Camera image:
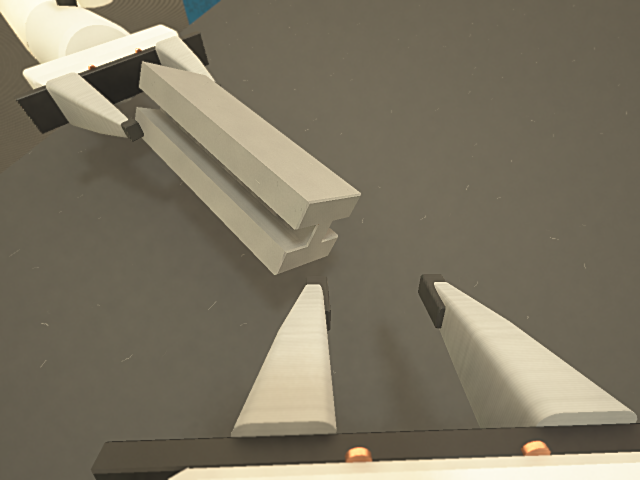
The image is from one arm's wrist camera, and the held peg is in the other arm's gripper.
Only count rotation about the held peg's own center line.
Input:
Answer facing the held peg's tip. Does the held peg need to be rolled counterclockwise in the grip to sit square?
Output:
yes
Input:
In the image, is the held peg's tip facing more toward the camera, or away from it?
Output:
toward
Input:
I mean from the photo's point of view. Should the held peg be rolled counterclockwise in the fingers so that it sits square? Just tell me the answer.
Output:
yes
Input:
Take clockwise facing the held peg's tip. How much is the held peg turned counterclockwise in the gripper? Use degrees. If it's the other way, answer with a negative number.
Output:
-30
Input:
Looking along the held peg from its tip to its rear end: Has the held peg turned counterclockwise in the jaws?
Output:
no
